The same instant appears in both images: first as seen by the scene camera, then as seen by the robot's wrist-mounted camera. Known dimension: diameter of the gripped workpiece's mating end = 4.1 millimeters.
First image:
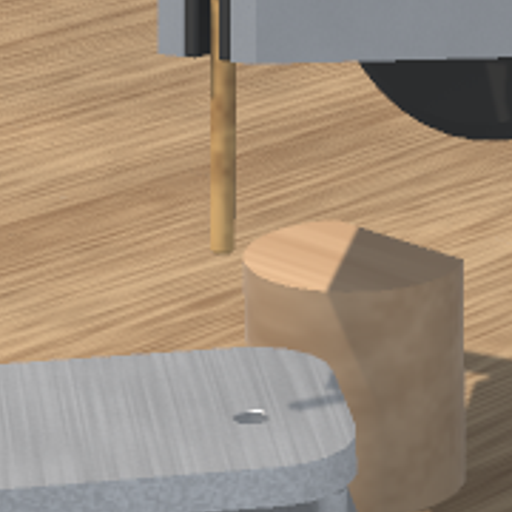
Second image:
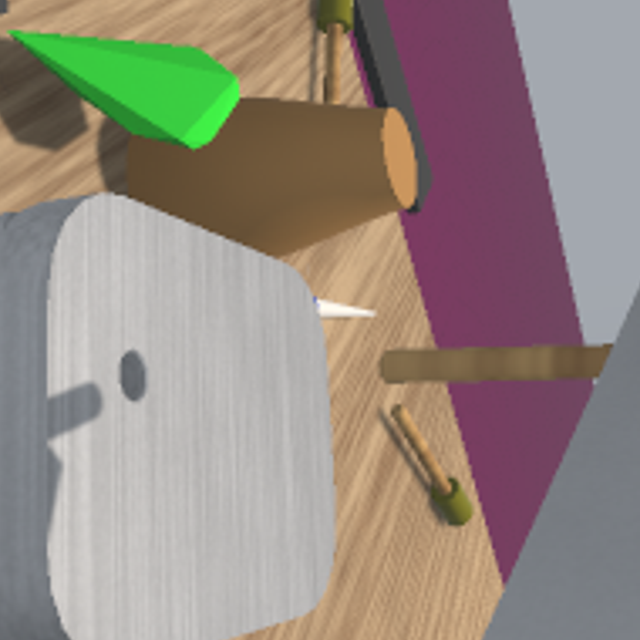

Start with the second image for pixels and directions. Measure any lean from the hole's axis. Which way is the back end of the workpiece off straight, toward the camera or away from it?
Toward the camera, by 4°.
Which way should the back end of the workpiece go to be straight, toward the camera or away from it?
Away from the camera, by 4°.
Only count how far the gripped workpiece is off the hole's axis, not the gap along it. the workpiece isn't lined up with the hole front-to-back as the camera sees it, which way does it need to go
forward, toward the camera
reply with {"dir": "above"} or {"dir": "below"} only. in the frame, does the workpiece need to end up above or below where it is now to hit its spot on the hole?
{"dir": "above"}
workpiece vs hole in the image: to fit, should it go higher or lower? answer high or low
high
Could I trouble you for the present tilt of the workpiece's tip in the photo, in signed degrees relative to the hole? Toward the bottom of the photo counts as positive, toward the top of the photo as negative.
-7°
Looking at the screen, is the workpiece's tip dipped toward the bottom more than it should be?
No
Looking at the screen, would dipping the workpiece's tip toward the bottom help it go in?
Yes
